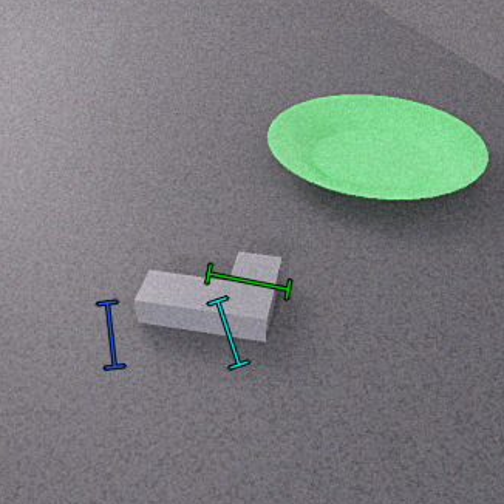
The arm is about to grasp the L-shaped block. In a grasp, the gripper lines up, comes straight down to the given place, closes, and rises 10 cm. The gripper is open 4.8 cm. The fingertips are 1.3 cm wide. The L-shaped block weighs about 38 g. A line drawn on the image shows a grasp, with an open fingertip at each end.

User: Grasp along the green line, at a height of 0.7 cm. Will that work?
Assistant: Yes.
